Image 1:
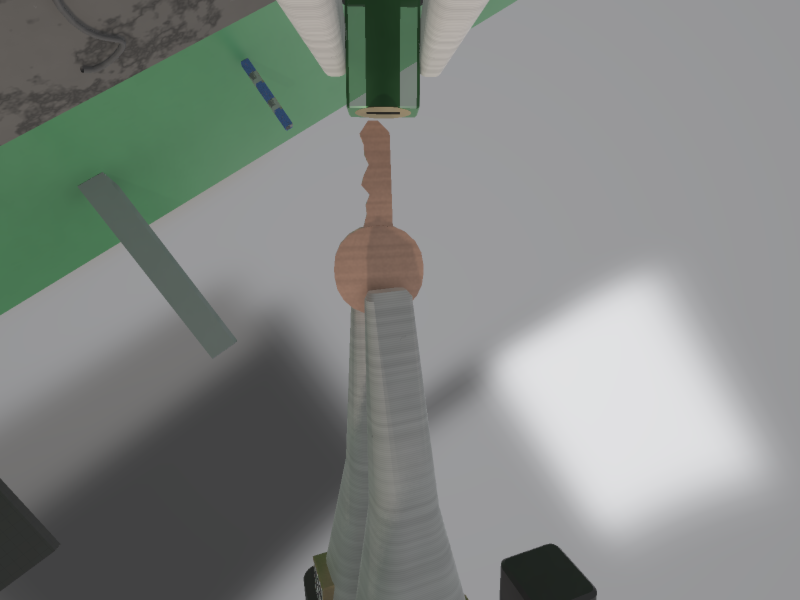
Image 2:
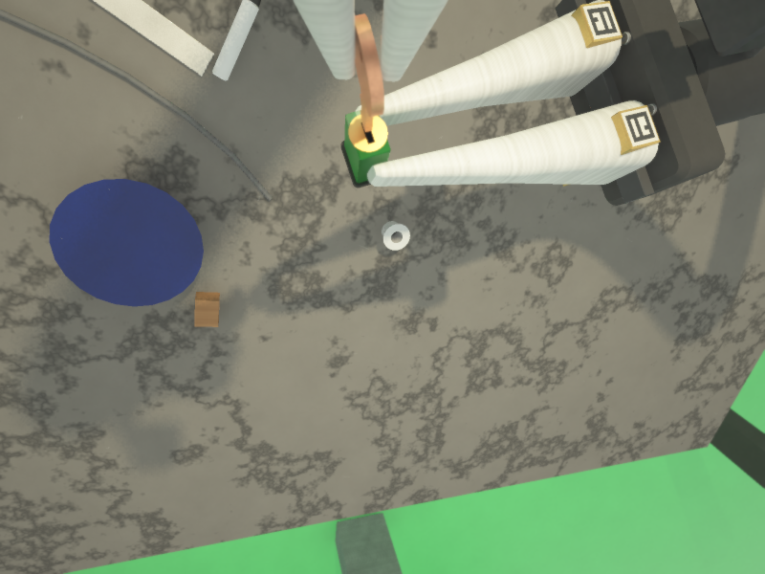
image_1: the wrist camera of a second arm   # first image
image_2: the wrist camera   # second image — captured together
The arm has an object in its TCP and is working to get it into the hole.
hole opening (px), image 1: (383, 112)
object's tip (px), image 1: (372, 121)
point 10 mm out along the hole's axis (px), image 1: (383, 153)
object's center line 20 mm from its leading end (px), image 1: (375, 200)
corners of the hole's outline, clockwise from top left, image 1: (366, 111), (400, 111), (399, 114), (366, 113)
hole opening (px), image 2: (368, 132)
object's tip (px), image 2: (366, 123)
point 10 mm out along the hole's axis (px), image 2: (369, 120)
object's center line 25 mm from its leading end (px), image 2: (366, 91)
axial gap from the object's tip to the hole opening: 2 mm
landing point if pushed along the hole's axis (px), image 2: (365, 125)
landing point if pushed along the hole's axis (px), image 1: (372, 112)
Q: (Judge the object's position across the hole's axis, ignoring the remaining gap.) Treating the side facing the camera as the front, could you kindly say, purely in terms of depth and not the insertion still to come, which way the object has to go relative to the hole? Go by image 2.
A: Toward the front
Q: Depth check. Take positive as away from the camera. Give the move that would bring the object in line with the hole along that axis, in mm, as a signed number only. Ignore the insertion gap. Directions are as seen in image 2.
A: -2
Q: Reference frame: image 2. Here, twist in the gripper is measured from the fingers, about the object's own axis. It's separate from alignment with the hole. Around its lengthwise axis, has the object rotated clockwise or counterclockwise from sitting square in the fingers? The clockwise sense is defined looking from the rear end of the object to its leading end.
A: counterclockwise
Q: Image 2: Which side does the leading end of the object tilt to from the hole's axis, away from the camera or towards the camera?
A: away
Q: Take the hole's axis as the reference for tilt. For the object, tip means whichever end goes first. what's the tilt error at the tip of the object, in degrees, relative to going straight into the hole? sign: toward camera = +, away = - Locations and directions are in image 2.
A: -3°
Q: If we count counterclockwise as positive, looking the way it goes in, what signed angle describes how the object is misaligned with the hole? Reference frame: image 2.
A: -4°
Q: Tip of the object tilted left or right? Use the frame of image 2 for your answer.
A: Right
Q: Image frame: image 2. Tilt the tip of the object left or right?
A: Left
